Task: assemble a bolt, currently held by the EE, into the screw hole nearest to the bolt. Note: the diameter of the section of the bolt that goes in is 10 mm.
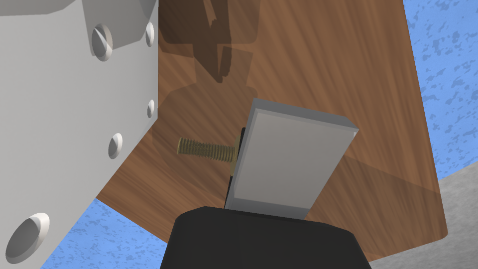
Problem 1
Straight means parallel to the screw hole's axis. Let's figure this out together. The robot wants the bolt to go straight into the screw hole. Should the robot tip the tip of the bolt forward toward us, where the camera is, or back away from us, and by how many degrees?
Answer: Back away from us, 3 degrees.

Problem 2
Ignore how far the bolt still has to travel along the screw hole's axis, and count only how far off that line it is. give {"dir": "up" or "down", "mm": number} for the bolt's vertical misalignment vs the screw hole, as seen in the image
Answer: {"dir": "up", "mm": 6}

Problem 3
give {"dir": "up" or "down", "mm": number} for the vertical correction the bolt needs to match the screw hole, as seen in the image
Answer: {"dir": "down", "mm": 6}

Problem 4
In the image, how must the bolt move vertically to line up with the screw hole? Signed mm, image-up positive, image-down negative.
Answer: -6 mm

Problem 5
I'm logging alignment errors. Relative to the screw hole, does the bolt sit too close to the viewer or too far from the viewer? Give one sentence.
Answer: It sits too far from the viewer.

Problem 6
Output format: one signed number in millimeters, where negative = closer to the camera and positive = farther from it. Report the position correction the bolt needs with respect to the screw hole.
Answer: -6

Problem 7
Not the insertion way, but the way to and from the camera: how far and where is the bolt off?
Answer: 6 mm too far from the camera
